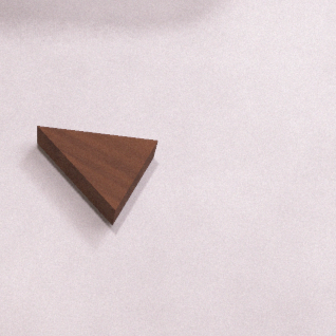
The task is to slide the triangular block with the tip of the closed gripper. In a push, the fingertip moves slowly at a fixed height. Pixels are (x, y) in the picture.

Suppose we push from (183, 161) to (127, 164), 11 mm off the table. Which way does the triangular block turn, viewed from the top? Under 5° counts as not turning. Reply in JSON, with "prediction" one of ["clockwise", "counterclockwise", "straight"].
{"prediction": "counterclockwise"}
